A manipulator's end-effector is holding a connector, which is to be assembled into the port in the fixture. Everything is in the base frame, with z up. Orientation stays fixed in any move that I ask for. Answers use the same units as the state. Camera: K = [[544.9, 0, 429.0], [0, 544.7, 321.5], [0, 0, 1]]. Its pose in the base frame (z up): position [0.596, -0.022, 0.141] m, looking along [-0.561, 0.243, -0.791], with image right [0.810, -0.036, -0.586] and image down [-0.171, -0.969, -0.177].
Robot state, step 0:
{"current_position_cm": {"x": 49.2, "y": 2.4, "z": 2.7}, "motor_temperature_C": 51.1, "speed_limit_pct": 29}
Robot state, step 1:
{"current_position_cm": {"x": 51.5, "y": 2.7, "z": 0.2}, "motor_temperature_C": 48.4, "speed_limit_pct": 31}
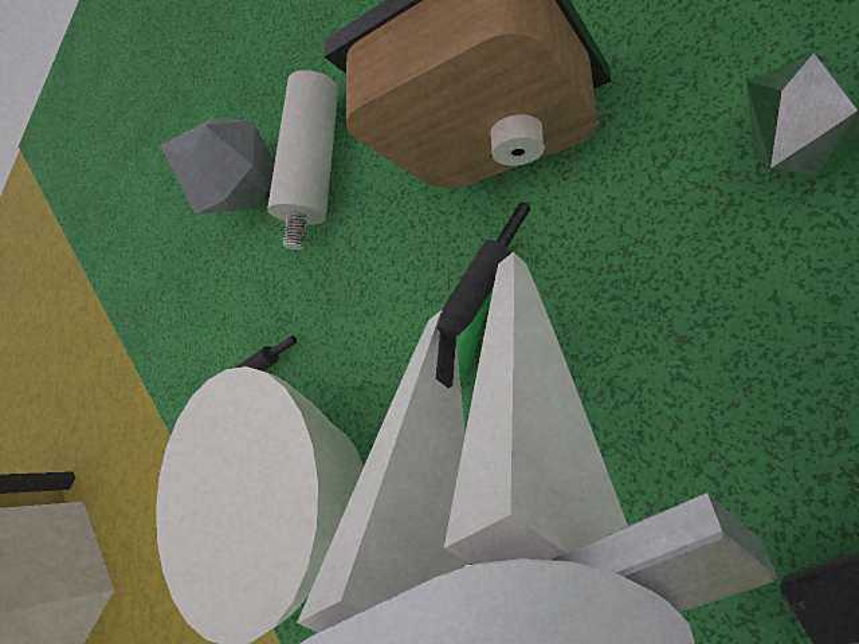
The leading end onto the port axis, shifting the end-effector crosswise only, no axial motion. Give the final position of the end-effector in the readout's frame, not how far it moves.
{"x": 51.5, "y": 2.7, "z": 0.5}
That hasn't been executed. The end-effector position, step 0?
{"x": 49.2, "y": 2.4, "z": 2.7}
